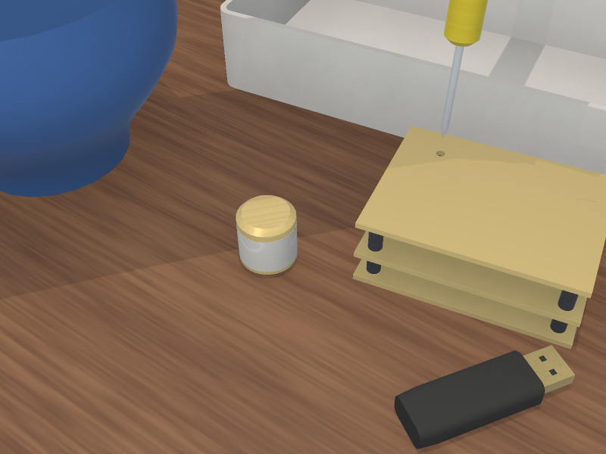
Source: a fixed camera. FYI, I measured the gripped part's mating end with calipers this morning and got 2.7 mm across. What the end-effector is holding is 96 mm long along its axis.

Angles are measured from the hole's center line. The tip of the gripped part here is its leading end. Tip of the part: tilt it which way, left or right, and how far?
2° to the right
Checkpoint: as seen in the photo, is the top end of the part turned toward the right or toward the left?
right
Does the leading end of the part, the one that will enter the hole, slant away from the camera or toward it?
toward
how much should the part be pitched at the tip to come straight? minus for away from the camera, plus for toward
-7°
